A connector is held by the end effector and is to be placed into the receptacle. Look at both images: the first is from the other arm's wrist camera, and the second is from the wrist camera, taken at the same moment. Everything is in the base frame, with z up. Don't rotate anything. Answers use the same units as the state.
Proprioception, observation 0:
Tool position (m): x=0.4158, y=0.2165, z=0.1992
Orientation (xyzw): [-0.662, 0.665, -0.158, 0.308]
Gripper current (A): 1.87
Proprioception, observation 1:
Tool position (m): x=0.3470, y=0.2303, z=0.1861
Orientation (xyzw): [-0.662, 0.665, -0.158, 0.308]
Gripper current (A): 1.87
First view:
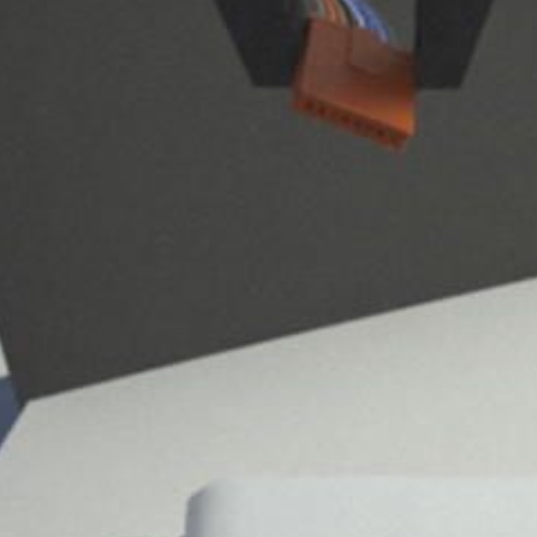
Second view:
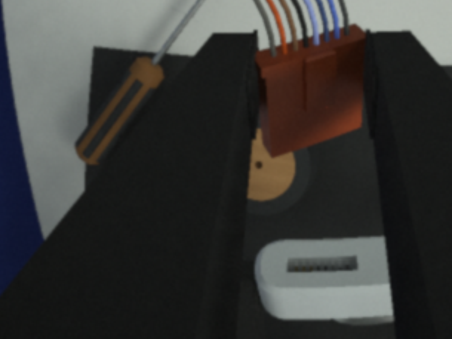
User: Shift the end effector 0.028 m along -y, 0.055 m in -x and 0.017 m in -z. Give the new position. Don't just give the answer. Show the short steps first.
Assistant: Now at x=0.3470, y=0.2303, z=0.1861
Move by x=-0.0550, y=-0.0280, z=-0.0170
x: 0.3470 - 0.0550 = 0.2920
y: 0.2303 - 0.0280 = 0.2023
z: 0.1861 - 0.0170 = 0.1691
Answer: x=0.2920, y=0.2023, z=0.1691
